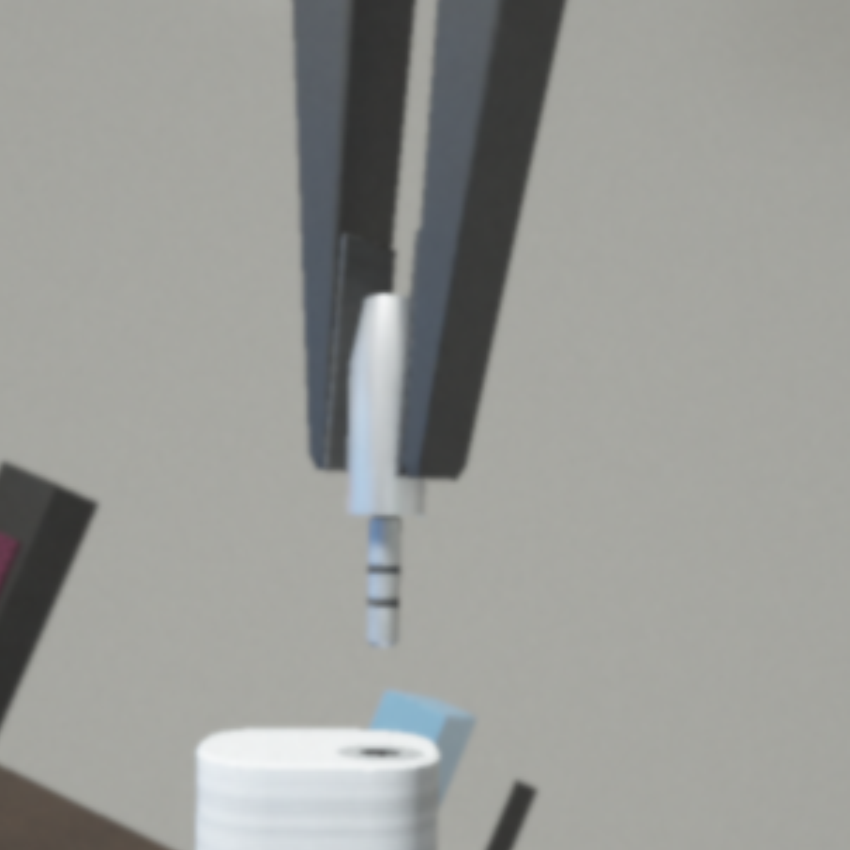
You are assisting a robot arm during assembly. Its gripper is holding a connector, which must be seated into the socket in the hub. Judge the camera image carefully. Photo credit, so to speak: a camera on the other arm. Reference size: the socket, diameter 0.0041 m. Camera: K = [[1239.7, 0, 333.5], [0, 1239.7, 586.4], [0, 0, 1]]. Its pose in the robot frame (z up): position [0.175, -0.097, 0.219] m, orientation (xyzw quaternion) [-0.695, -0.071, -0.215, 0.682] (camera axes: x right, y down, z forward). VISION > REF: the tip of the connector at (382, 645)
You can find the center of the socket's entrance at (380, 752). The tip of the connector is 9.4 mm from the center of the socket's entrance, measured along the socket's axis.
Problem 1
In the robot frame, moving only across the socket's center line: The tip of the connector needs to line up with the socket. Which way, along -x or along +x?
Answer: -x
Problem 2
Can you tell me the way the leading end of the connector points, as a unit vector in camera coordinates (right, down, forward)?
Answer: [-0.02, 1.00, 0.05]
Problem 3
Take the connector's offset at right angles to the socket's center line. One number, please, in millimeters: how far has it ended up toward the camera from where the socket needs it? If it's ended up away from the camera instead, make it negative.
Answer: -11.7 mm
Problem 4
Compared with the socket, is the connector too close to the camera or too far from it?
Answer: Too far
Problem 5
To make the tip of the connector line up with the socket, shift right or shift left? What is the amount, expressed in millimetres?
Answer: 0.0 mm
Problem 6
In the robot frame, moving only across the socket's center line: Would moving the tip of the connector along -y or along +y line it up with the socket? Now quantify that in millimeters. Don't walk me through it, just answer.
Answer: 11.4 mm -y
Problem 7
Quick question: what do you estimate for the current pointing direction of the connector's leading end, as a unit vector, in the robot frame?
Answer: [0.38, 0.00, -0.92]
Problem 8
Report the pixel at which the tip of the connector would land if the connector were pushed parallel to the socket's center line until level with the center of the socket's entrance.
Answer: (380, 732)
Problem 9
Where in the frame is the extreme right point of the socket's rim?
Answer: (400, 753)
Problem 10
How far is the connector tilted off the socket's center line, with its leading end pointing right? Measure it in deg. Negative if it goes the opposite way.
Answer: 0
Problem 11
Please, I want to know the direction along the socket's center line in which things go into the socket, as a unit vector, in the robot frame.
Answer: [0.39, 0.00, -0.92]
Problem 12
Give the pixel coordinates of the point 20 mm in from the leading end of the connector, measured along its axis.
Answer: (387, 458)
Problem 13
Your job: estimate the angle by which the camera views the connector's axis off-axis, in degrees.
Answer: 84
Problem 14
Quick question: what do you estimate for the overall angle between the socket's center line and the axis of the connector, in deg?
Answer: 0
